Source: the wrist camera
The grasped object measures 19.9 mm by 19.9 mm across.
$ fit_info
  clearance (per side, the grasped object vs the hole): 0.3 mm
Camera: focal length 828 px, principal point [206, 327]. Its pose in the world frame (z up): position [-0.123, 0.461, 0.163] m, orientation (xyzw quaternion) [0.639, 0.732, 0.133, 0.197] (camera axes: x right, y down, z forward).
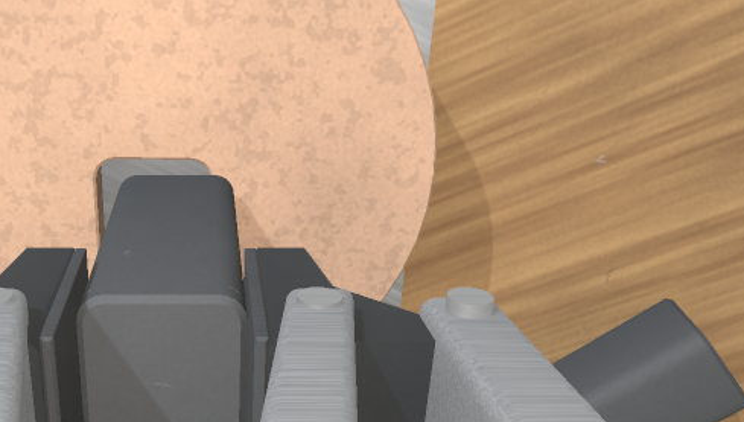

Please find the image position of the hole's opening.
[154, 216]
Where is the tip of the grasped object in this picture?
[177, 229]
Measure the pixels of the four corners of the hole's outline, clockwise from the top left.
[94, 159], [211, 160], [211, 270], [100, 268]
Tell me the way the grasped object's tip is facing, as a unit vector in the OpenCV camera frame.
[0.00, -0.43, 0.90]
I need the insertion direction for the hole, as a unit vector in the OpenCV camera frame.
[0.05, -0.45, 0.89]
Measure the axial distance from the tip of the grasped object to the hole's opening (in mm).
3 mm
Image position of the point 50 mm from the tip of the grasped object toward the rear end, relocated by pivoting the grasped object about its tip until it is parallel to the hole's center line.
[145, 368]
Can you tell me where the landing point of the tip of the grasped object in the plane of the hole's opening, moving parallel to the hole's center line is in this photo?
[178, 223]
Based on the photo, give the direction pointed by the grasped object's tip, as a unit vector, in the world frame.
[0.03, -0.12, -0.99]
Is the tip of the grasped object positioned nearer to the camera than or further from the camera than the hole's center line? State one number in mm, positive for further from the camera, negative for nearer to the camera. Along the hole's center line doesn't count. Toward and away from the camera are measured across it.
0
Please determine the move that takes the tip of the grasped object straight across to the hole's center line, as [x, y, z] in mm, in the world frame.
[-0.9, -4.3, 0.3]
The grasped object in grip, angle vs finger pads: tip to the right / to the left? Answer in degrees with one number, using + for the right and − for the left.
0
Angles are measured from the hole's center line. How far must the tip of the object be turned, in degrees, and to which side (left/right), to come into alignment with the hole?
2 degrees, right
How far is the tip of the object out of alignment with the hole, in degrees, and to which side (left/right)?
2 degrees, left
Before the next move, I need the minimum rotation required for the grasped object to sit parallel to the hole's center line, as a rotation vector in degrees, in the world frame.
[3, 1, 0]
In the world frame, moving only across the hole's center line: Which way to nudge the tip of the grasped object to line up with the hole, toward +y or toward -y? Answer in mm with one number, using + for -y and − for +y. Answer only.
4
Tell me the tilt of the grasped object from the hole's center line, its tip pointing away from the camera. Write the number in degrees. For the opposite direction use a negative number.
2
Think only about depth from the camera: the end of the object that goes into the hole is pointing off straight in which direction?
Away from the camera
